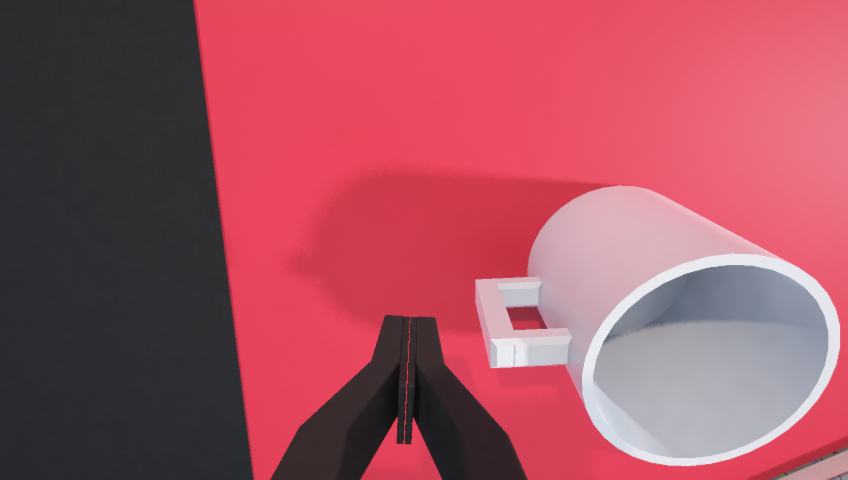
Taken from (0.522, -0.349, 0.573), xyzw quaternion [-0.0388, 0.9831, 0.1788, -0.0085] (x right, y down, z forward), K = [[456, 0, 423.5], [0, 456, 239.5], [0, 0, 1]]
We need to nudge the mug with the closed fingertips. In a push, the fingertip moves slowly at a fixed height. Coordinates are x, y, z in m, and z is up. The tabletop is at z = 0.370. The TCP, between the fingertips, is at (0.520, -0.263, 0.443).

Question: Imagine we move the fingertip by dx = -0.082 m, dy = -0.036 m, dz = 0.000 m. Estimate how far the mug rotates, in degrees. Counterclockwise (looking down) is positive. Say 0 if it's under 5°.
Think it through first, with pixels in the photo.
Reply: The push goes from (408, 342) to (678, 262).
In the photo, it goes mostly right.
The center of mass is at (627, 300). Projected to the push's height, it's at (675, 354).
The push's line passes above the center of mass.
Pushing right, above the center of mass, turns it clockwise.
Answer: -35

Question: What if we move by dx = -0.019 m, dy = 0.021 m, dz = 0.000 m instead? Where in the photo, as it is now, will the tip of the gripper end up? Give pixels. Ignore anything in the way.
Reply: (459, 396)

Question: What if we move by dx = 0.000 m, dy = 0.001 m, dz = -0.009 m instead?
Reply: (409, 331)
